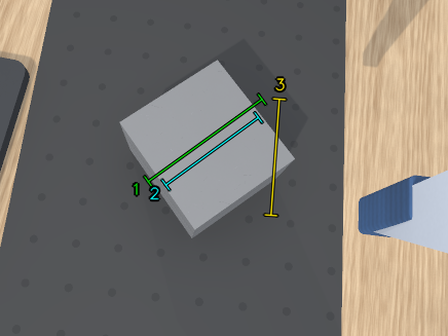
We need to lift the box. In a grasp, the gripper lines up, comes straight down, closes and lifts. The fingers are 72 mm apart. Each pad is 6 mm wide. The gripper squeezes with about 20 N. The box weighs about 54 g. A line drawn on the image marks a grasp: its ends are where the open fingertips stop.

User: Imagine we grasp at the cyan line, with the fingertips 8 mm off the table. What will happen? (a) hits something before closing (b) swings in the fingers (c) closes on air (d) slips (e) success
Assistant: a
